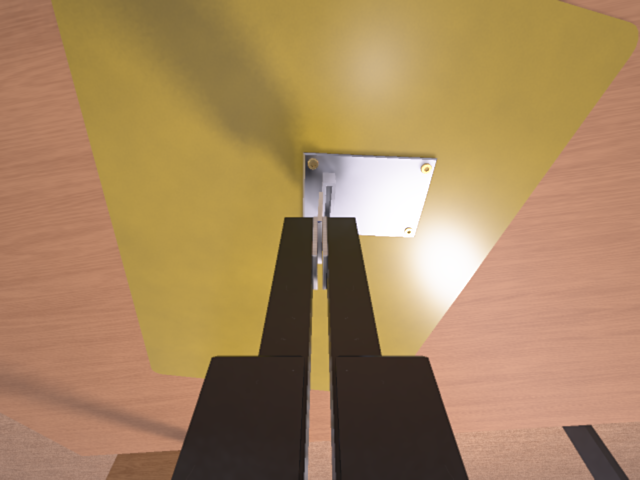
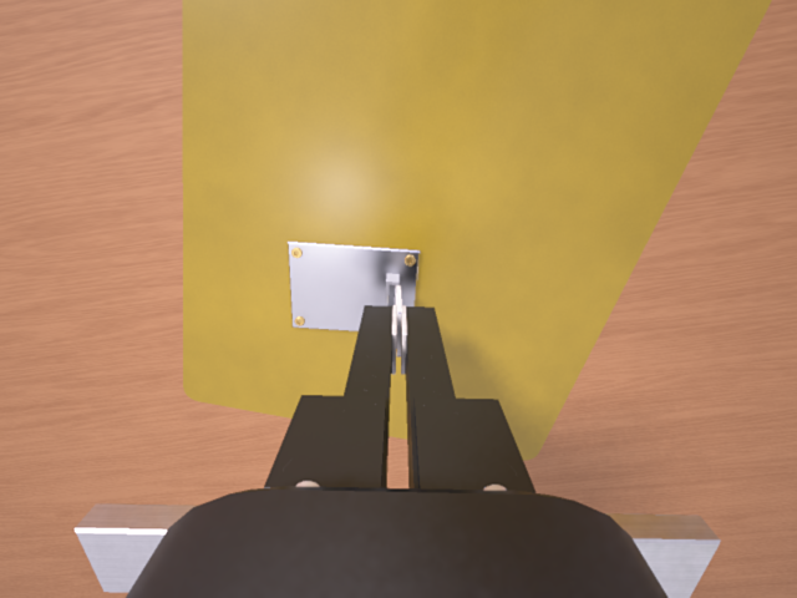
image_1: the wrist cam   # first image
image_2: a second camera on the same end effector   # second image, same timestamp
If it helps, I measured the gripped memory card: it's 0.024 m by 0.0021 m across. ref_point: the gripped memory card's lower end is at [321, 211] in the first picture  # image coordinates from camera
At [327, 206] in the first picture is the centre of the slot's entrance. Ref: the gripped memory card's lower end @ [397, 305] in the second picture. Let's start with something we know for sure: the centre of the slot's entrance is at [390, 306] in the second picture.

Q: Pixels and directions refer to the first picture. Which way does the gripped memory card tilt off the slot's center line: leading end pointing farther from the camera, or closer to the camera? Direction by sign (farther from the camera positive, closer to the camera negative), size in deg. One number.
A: 3
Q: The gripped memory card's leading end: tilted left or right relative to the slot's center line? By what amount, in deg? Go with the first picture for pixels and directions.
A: 1 degree right
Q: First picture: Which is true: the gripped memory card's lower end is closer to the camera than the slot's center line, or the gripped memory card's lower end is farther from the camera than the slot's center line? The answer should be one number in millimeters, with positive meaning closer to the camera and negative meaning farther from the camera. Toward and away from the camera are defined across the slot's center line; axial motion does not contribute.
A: -1.5
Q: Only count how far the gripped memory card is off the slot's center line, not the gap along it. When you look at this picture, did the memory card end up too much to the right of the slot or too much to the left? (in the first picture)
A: left
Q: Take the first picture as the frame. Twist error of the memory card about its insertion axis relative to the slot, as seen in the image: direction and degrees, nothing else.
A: counterclockwise 2°
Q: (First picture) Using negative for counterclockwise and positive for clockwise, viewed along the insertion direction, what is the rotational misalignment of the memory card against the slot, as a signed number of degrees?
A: -2°
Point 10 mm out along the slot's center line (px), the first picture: [328, 215]
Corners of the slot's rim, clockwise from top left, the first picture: [326, 186], [332, 186], [329, 225], [323, 225]
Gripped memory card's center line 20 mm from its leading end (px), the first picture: [320, 230]
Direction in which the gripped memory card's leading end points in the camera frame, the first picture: [0.02, -0.56, 0.83]
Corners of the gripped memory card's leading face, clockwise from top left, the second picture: [396, 285], [400, 285], [399, 324], [395, 324]
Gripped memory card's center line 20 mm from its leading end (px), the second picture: [398, 323]
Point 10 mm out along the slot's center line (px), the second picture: [390, 313]
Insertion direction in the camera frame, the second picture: [0.00, -0.38, 0.92]
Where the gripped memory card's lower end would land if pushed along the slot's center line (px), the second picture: [397, 303]
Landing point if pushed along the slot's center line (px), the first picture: [321, 209]
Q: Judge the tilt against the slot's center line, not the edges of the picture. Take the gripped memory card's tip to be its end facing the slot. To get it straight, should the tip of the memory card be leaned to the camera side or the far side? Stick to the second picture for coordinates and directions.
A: Lean it 2° to the far side.
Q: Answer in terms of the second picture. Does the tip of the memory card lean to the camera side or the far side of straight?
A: It leans to the camera side, by 2°.
